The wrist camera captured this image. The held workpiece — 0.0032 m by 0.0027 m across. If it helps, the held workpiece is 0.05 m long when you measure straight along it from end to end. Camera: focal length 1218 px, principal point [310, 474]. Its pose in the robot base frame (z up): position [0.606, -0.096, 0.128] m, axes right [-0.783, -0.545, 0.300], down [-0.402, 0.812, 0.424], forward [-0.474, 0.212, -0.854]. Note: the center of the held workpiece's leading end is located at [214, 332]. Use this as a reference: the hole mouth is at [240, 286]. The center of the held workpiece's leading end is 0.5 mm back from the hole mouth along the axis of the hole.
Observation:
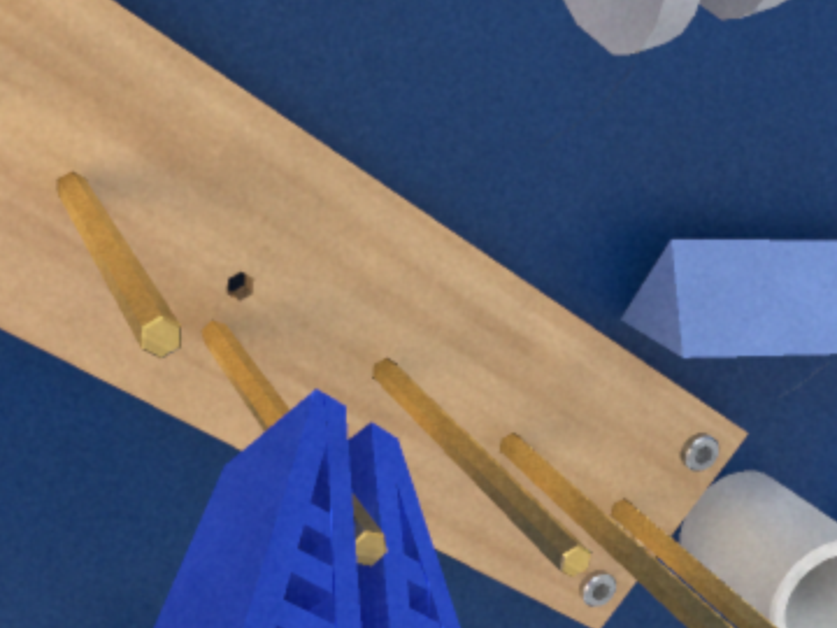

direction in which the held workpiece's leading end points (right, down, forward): [-0.30, -0.42, 0.85]
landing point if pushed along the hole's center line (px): [213, 331]
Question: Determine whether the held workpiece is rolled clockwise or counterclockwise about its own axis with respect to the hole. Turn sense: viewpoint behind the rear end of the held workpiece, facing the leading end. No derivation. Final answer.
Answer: counterclockwise
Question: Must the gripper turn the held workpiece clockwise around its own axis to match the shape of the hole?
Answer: yes
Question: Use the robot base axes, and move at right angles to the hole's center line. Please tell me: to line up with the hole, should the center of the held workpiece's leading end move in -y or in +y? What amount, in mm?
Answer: -y, 6 mm
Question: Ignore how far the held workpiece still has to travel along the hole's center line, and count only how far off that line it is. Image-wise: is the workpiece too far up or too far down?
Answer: Too far down
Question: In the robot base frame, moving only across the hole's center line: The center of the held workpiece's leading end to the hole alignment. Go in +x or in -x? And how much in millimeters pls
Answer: 0 mm
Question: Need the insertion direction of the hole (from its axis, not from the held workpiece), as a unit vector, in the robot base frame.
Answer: [0.00, 0.00, -1.00]
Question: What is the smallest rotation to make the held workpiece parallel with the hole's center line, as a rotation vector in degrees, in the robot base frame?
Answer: [0, 0, 0]
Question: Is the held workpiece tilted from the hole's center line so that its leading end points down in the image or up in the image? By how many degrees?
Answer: 0 degrees
